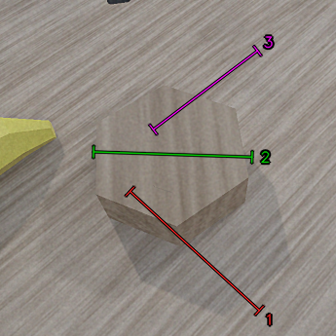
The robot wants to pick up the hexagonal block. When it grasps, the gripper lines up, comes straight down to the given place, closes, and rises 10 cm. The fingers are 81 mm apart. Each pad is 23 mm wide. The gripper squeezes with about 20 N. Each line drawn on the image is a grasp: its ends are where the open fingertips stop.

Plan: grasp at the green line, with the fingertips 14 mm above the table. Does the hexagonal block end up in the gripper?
Yes.
